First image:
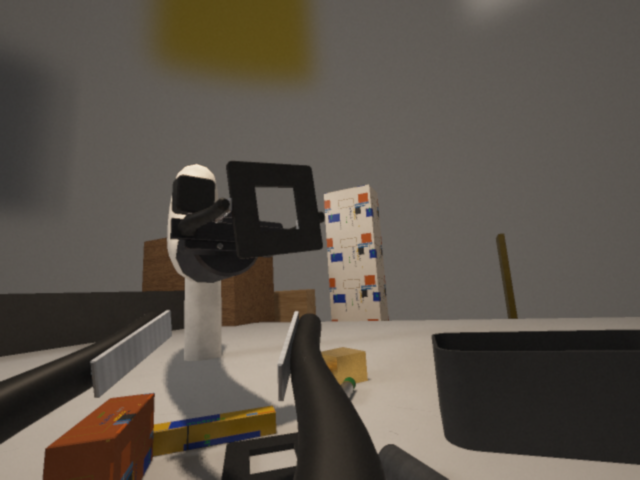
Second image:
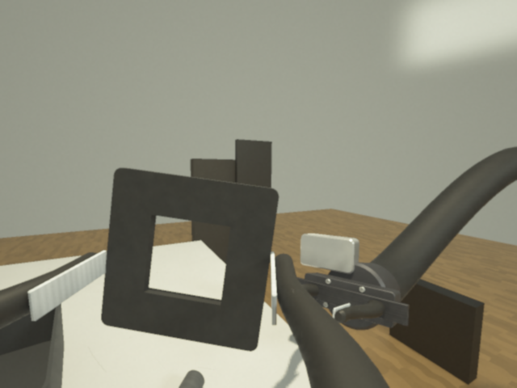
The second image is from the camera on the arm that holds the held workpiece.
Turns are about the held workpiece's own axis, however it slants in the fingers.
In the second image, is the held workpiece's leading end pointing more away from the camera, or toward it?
away
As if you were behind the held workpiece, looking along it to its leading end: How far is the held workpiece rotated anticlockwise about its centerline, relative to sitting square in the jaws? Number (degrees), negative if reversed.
-8
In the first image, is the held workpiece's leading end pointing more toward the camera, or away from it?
toward
